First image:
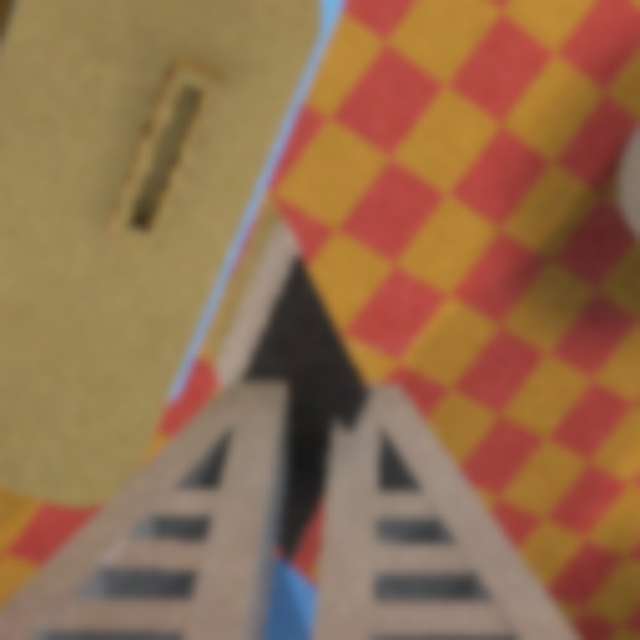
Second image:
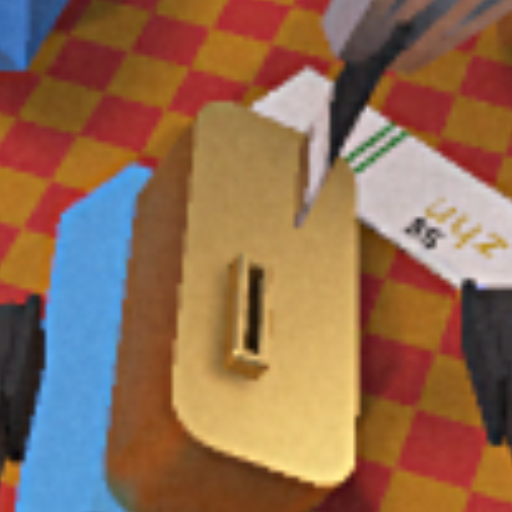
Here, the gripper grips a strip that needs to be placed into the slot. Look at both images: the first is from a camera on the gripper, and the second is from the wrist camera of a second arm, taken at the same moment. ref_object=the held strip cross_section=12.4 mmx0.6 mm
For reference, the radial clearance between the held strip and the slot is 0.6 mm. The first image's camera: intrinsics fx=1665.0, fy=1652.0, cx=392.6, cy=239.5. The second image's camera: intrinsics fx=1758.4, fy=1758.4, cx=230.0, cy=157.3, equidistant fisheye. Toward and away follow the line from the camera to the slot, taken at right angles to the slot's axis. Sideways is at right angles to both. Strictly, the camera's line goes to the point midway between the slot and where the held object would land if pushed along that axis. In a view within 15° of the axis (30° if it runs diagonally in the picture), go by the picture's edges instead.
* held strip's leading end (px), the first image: [240, 272]
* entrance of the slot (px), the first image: [165, 160]
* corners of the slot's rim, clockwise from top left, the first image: [182, 86], [203, 94], [148, 232], [127, 225]
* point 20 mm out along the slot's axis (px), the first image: [154, 244]
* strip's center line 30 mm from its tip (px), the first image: [327, 480]
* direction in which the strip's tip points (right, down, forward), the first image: [-0.25, -0.40, 0.88]
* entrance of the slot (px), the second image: [255, 308]
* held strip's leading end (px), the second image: [299, 186]
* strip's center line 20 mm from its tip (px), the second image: [364, 65]
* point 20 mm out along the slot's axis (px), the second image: [339, 212]
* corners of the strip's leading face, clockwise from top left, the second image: [299, 146], [304, 147], [299, 228], [294, 226]
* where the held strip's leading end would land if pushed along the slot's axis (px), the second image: [207, 295]
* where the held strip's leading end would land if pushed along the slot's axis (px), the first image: [239, 177]
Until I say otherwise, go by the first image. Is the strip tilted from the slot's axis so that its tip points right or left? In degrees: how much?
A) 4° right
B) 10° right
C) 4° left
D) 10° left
D
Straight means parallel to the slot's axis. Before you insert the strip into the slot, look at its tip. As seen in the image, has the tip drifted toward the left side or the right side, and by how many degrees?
The left side, 10 degrees
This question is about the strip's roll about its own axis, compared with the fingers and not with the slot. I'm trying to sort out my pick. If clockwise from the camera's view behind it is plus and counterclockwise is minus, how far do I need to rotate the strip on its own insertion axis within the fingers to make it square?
-24°
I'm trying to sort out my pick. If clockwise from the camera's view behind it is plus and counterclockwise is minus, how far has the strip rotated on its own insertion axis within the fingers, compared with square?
24°
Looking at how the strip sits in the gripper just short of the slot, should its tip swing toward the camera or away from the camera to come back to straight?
Its tip should swing 2° away from the camera.
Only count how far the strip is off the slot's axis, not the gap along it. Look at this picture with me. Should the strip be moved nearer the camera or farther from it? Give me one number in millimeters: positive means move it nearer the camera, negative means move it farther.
+1.0 mm
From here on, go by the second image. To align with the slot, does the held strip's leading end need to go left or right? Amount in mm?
right, 5.4 mm
